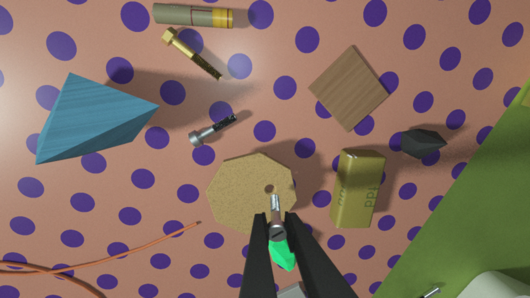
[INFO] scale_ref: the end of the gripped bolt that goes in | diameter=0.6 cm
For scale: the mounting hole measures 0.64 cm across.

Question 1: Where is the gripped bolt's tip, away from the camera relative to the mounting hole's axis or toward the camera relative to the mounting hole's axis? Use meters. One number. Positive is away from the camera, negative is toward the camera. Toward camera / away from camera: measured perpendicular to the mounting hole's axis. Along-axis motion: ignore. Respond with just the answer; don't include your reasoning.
0.001
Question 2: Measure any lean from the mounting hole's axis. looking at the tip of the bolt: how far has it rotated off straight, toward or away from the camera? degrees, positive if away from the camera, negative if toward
-2°
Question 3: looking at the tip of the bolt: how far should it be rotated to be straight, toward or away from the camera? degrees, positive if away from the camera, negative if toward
+2°
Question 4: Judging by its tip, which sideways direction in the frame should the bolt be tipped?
Left
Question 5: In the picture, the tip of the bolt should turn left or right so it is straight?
left
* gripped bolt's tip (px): (274, 197)
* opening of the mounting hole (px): (270, 189)
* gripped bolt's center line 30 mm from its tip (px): (276, 229)
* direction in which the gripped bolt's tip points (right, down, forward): [0.00, -0.39, 0.92]
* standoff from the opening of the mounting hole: 0.011 m
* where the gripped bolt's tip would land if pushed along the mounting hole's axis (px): (272, 189)
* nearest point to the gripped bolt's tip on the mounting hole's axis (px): (272, 197)
